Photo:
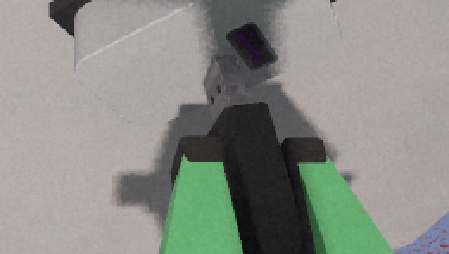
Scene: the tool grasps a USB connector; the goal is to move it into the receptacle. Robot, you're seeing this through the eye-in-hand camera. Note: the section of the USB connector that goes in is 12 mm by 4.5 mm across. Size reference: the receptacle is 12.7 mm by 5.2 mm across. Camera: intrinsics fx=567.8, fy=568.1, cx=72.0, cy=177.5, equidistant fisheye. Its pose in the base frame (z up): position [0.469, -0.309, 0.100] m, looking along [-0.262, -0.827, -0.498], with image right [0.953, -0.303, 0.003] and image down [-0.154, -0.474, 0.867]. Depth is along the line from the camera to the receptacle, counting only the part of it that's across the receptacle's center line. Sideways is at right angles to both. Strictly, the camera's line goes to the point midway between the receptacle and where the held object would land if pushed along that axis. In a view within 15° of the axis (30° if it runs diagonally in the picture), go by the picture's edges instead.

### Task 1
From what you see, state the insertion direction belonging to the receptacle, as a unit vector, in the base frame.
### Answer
[0.00, 0.00, -1.00]
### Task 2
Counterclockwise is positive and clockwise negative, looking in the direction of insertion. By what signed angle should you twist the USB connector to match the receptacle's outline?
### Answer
+38.6°
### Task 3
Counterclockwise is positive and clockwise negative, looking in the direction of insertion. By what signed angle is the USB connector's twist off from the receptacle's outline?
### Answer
-38.6°
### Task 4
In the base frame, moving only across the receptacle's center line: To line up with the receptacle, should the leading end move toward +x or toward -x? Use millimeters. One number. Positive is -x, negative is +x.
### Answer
-8.1
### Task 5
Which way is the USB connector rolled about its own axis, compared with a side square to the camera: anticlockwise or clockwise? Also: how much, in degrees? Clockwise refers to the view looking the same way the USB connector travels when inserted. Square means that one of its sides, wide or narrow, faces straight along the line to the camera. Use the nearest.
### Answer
22.0 degrees clockwise
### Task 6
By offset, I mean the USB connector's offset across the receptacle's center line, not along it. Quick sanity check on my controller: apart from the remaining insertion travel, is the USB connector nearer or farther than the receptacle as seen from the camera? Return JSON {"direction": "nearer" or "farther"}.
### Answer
{"direction": "farther"}
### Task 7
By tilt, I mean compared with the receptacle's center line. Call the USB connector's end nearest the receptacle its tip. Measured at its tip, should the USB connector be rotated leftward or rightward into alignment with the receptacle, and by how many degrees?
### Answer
Rightward, 4.1°
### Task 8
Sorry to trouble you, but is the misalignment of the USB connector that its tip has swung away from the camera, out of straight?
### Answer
No
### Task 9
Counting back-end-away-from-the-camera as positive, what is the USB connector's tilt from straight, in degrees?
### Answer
15.5 degrees
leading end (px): (218, 69)
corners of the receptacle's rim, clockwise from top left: (229, 35), (251, 25), (275, 59), (253, 68)
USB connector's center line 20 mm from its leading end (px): (243, 157)
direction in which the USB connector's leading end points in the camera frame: [-0.17, -0.94, 0.29]
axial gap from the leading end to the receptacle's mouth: 1.7 mm
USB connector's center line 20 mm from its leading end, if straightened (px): (233, 148)
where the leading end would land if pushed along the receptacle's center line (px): (217, 63)
